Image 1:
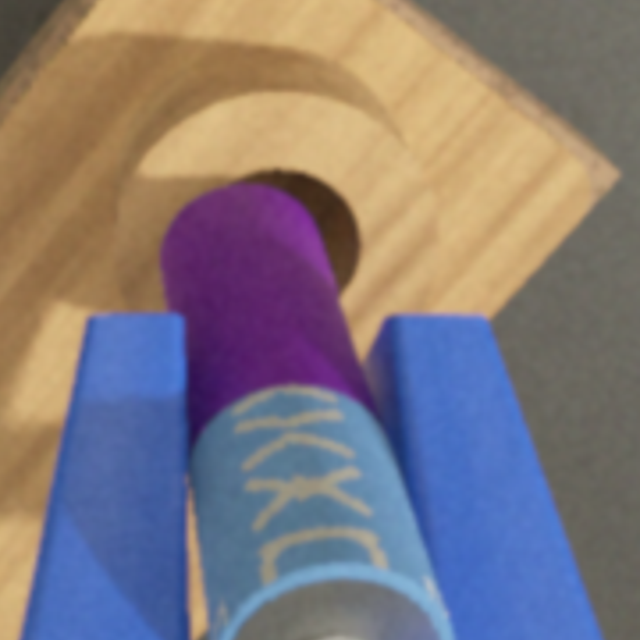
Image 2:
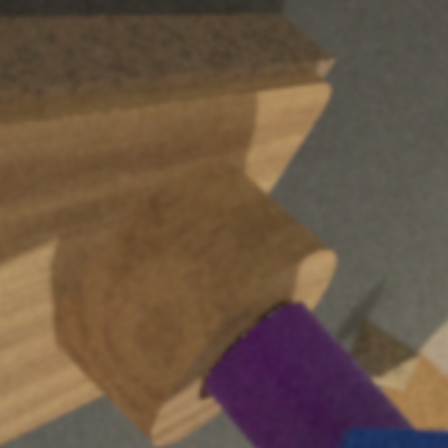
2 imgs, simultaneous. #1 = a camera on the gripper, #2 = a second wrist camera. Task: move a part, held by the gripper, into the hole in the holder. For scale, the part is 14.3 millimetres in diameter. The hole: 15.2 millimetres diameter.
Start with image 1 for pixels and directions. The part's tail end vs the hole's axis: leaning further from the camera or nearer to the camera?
Further
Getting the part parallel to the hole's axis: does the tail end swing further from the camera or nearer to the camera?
Nearer
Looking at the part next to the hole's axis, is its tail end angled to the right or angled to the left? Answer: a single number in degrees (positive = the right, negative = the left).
0.9
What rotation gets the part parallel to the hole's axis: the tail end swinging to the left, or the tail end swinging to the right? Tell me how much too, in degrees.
Left, 0.9°
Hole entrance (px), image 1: (276, 248)
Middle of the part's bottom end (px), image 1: (239, 254)
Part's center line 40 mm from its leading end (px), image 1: (309, 554)
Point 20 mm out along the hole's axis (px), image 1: (302, 350)
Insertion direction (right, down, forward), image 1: [0.00, -0.26, 0.97]
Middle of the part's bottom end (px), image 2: (253, 343)
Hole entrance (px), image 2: (247, 349)
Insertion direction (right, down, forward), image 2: [-0.72, -0.65, 0.25]
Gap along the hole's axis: 0.8 mm
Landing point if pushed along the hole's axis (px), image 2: (247, 338)
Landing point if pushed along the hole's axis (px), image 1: (239, 250)
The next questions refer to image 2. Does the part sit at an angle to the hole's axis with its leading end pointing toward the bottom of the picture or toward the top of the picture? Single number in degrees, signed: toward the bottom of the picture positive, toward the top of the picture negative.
-5.9
